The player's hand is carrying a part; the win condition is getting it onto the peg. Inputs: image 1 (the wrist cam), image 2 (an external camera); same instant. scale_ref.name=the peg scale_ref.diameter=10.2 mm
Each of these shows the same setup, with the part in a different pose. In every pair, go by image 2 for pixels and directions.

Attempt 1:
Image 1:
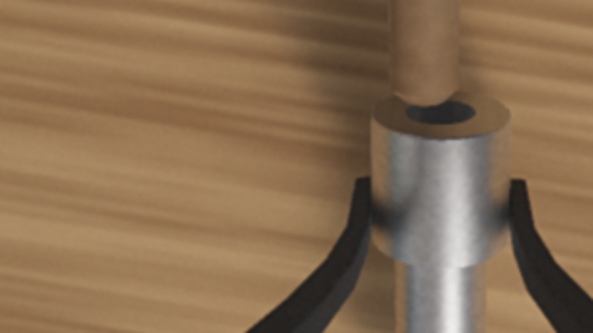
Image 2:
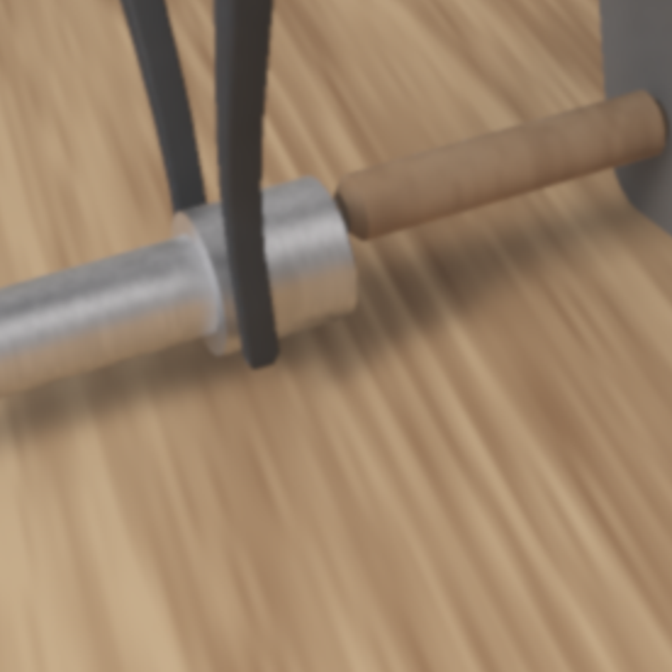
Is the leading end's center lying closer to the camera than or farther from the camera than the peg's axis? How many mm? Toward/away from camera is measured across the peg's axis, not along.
Closer, 0.4 mm

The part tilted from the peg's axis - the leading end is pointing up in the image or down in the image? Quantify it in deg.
0°

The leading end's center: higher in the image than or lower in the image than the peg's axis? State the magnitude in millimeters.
Lower, 4.2 mm

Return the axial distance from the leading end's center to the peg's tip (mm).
3.4 mm

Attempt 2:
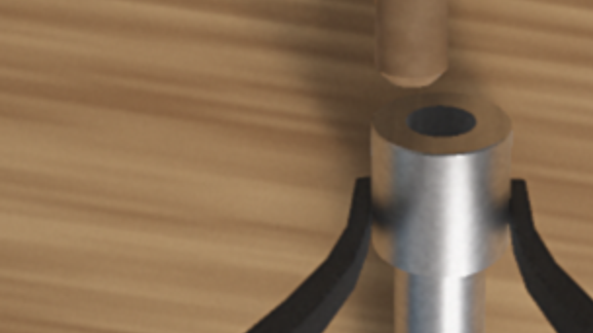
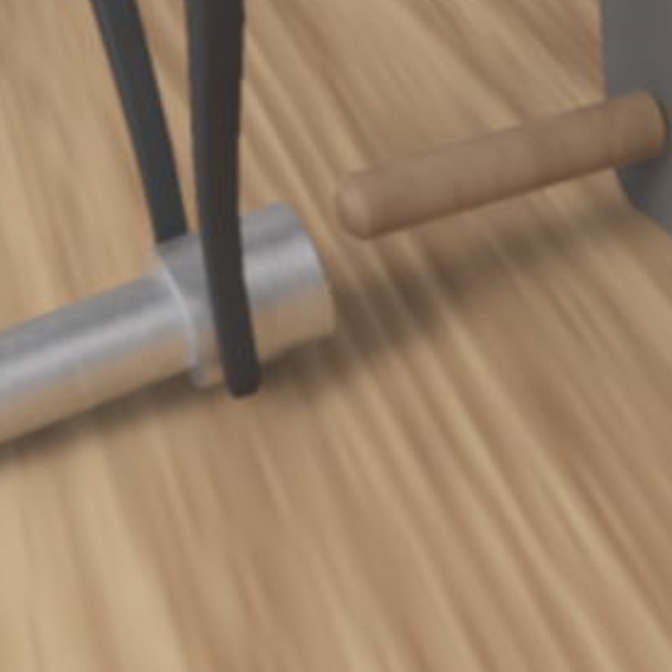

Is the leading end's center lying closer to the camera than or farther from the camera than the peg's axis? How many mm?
Closer, 1.5 mm

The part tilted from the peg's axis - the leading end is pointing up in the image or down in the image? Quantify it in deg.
Up, 5°

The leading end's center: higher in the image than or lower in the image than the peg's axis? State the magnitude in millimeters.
Lower, 6.3 mm

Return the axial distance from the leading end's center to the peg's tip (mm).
8.2 mm

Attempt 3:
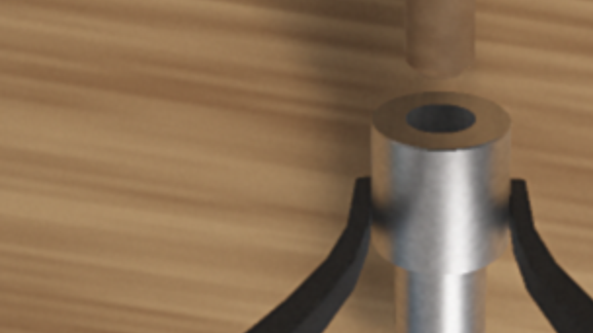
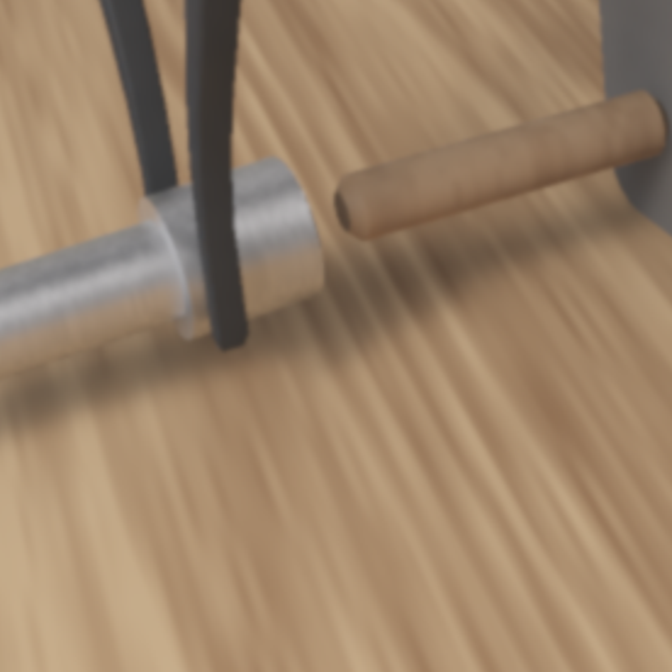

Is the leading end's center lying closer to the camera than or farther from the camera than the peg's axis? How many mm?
Closer, 0.1 mm

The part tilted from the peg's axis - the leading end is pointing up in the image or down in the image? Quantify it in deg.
Up, 2°

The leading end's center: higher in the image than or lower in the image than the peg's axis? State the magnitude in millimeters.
Lower, 0.1 mm

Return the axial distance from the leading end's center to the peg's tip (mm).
7.2 mm

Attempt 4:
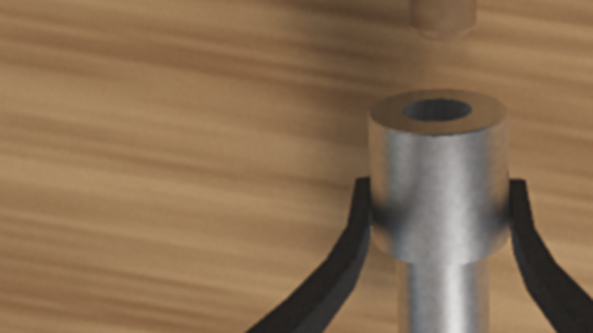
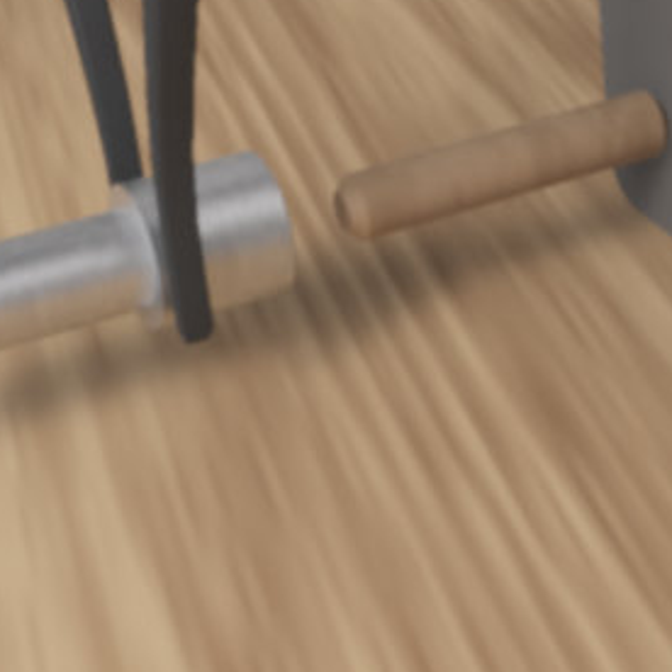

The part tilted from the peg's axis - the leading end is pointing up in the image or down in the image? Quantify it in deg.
Down, 1°

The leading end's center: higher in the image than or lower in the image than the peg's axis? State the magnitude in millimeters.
Higher, 1.7 mm

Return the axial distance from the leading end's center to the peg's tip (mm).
11.2 mm

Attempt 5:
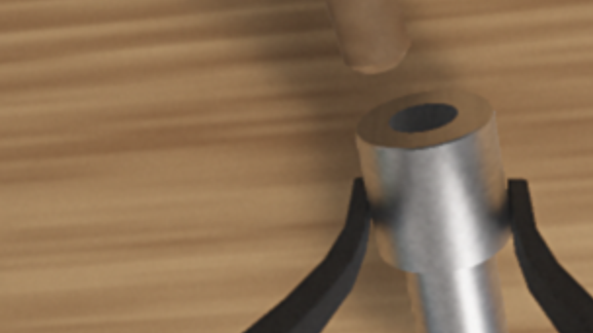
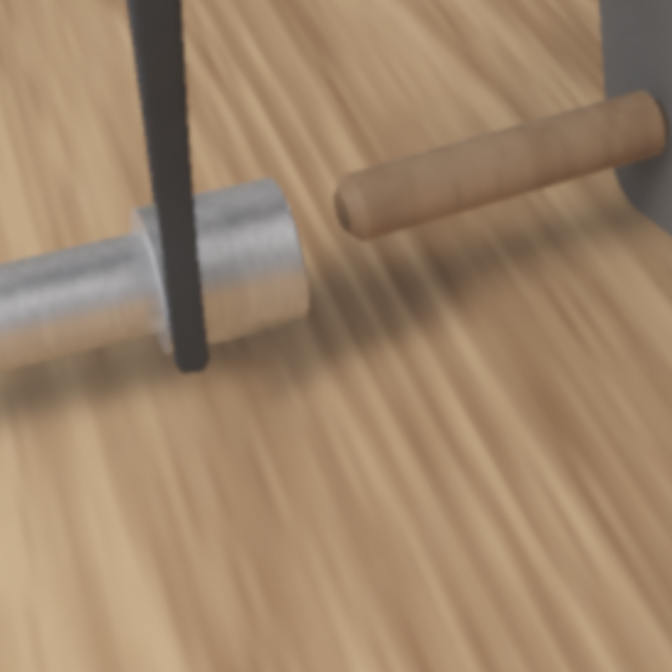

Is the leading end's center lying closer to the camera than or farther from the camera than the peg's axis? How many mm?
Closer, 2.5 mm

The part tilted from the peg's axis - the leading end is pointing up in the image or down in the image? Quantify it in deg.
Down, 3°

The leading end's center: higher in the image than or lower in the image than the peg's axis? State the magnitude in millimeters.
Lower, 2.9 mm

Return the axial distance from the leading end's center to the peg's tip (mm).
10.2 mm

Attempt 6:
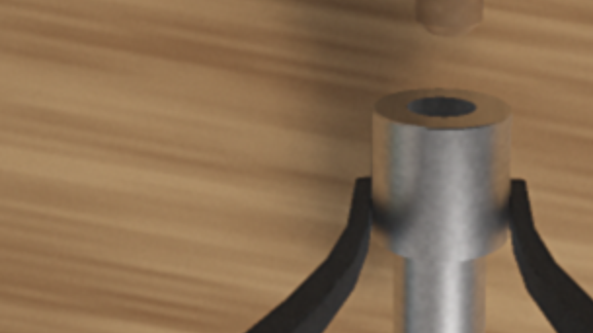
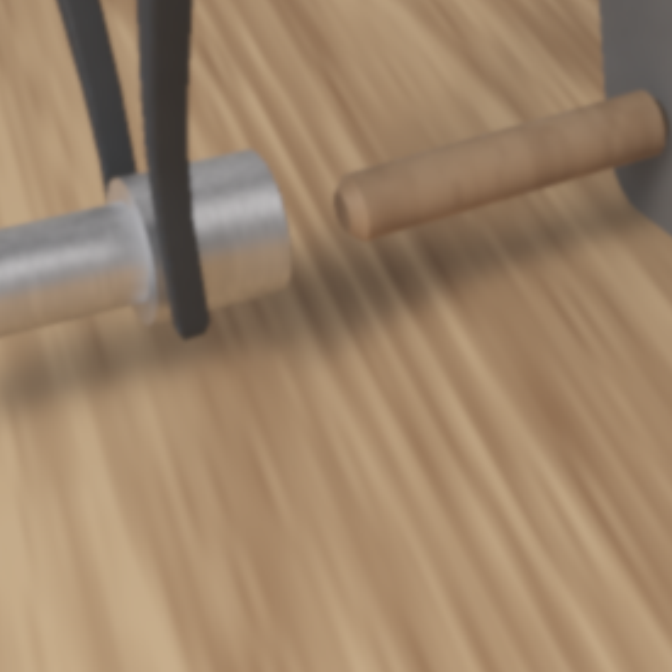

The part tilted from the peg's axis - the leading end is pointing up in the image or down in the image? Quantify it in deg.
Down, 3°

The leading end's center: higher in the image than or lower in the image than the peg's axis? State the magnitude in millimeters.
Higher, 1.8 mm

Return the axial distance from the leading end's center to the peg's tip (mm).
11.4 mm
